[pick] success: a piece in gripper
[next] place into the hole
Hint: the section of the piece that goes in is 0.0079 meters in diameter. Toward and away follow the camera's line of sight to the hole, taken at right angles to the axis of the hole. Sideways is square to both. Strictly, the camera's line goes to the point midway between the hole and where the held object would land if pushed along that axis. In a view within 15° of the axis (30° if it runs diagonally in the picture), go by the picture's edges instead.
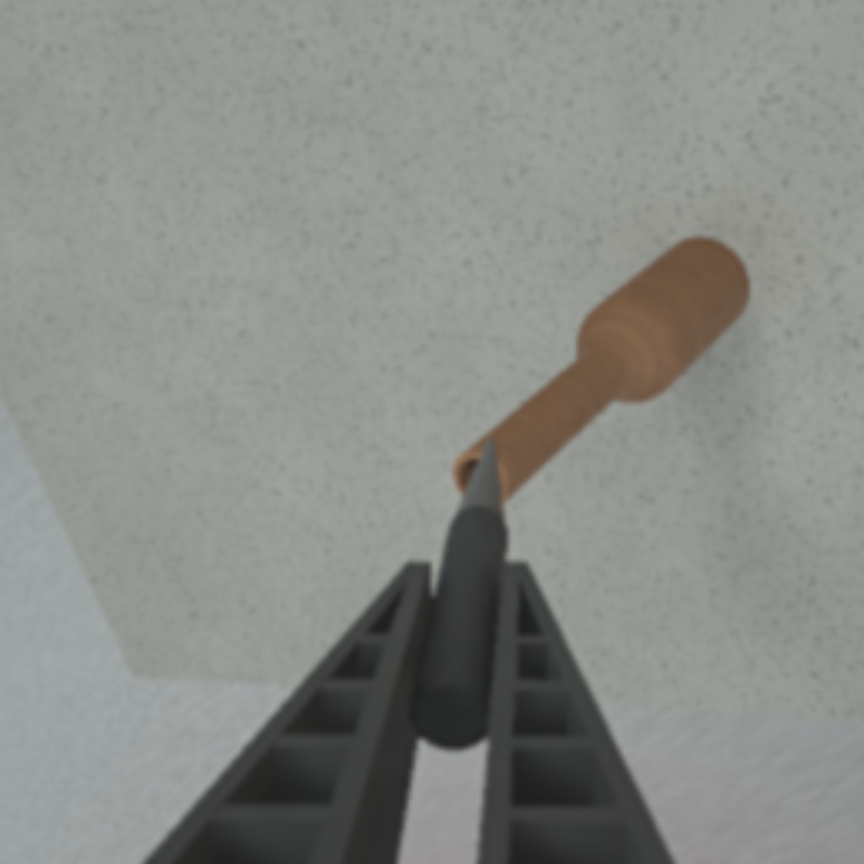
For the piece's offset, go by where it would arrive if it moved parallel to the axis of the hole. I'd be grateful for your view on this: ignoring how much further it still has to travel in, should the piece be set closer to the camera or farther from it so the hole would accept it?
farther
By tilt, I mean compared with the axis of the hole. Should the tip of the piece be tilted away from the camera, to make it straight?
No
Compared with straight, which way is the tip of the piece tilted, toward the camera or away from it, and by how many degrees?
Away from the camera, 29.4°
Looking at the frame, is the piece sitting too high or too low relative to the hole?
Too high
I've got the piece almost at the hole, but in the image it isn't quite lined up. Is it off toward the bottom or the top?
top
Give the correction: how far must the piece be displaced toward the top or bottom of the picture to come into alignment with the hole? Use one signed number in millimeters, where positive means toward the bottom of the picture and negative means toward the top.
+3.8 mm
